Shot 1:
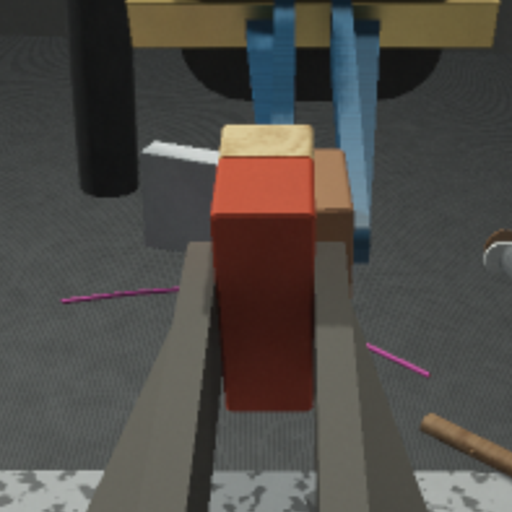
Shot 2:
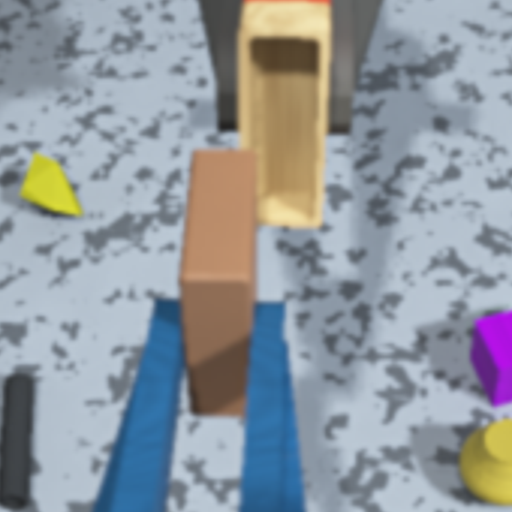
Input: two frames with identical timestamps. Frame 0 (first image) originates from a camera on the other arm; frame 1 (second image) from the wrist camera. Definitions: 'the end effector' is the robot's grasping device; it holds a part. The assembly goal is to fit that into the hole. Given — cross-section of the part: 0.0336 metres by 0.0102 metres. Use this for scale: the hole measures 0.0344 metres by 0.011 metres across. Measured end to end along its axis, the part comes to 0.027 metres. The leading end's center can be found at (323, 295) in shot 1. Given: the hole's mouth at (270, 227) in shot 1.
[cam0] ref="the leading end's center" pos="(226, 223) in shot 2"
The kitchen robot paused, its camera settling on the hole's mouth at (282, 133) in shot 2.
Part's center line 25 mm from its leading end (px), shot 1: (318, 230)
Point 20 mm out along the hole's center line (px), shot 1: (273, 163)
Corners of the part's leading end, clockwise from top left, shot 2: (194, 148), (253, 149), (254, 290), (202, 289)
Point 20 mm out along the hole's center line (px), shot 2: (279, 208)
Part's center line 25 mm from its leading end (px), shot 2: (218, 342)
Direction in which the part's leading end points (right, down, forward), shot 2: [0.02, -0.69, 0.73]
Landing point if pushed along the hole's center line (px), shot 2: (227, 214)
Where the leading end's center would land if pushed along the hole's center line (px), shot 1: (323, 304)

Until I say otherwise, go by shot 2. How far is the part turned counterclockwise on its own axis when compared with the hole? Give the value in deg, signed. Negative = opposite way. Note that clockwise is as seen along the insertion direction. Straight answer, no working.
0.0

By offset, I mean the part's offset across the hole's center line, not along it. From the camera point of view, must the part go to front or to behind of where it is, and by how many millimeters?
To front, 16.9 mm

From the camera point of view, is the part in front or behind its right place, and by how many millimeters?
Behind, 16.9 mm

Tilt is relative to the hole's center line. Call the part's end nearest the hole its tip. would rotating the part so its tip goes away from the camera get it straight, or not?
yes

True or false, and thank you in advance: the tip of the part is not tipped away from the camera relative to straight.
True
